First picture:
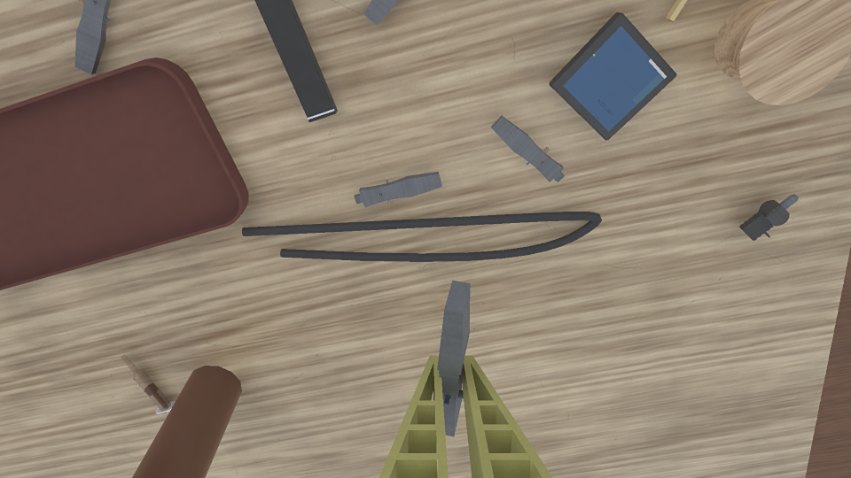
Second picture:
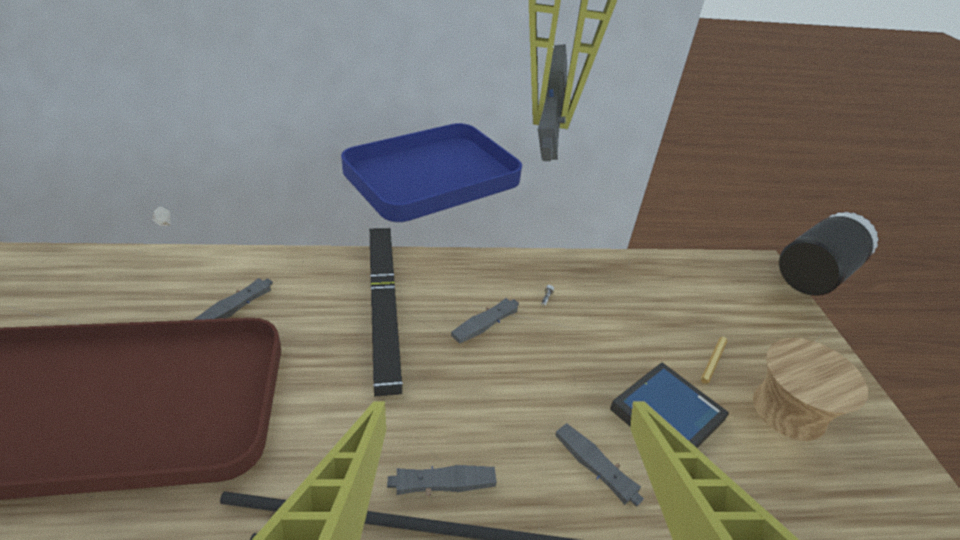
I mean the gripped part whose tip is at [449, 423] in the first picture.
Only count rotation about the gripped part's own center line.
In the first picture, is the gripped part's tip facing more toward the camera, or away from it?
Away
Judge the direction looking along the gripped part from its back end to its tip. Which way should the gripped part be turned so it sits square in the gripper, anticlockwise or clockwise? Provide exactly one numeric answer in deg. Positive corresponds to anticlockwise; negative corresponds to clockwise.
14
